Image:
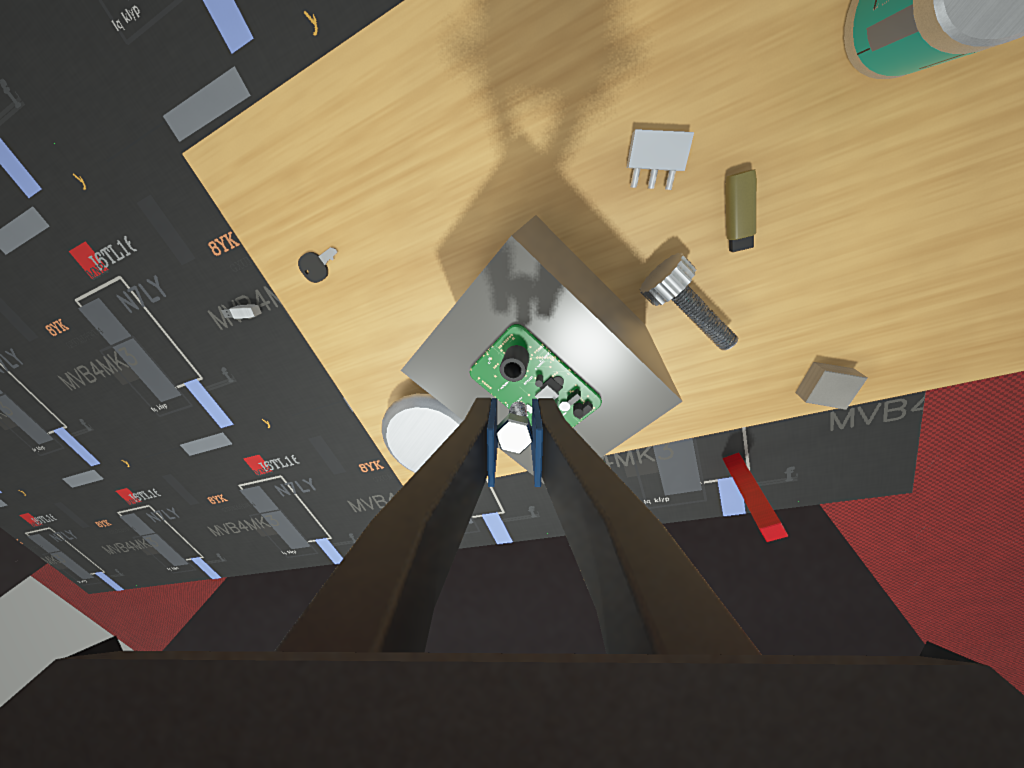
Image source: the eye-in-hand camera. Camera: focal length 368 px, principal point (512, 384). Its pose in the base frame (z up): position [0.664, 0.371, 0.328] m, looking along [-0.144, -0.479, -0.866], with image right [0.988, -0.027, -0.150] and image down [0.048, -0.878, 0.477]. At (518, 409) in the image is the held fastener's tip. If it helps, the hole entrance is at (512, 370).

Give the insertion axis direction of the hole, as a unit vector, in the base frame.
[0.00, 0.00, -1.00]

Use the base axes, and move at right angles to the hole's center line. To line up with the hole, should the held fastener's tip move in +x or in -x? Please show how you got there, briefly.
Move right ≈ -7.9 mm, along [0.96, -0.26, 0.00]
Move away from the camera ≈ 0.2 mm, along [-0.26, -0.96, 0.00]
x: -7.9 × 0.96 + 0.2 × -0.26 = -7.6 mm
Final answer: -x

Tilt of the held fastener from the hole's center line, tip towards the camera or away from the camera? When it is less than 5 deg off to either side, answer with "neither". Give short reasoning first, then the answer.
Tip at (518, 409)
20 mm back along its center line: (515, 427)
If it were straight, that would be at (511, 437)
The difference has a component of 9.2 px towards the camera
At about 2.08 px/mm, that's 9.2 / 2.08 = 4.4 mm
Its tail end leans asin(4.4 / 20) = 13° that way, so its tip points away from the camera
Final answer: away

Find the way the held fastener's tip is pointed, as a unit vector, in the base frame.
[-0.08, -0.21, -0.97]
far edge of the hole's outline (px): (510, 377)
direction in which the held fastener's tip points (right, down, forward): [0.08, -0.29, 0.96]
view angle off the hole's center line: 28 deg
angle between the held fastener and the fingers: 4 deg
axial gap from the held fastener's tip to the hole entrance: 33.8 mm
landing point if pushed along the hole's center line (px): (527, 374)
